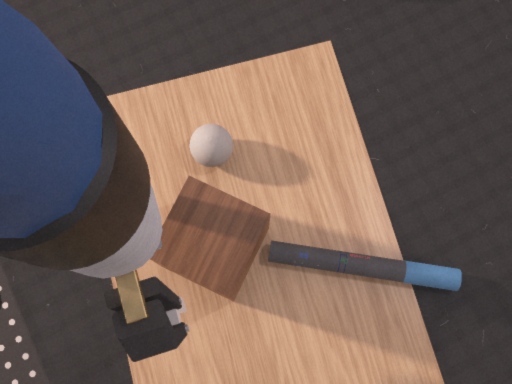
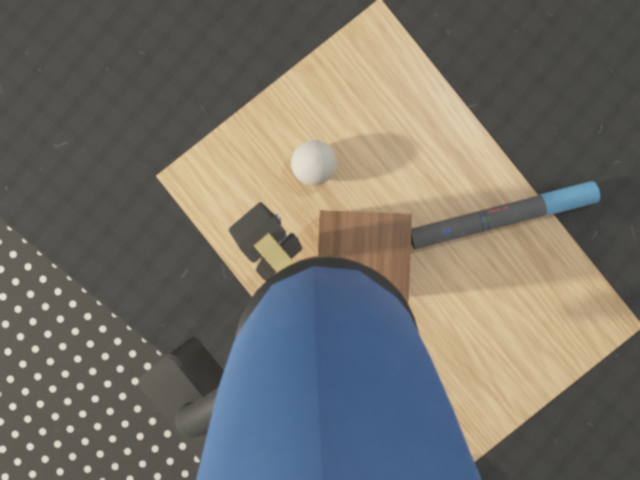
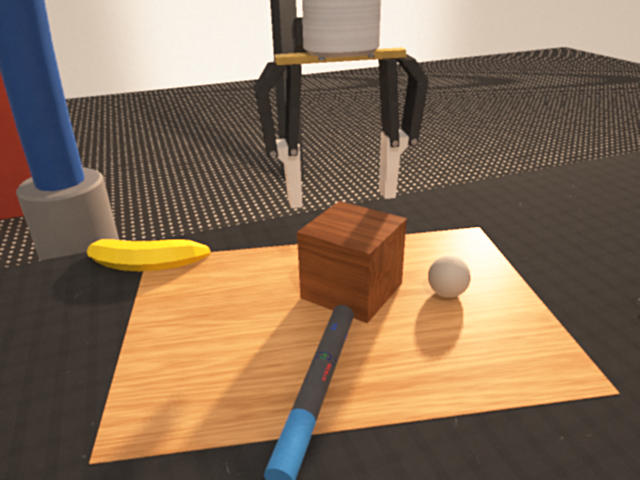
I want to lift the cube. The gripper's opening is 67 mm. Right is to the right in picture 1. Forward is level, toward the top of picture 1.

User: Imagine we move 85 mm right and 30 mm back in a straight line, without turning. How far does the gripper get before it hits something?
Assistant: All the way
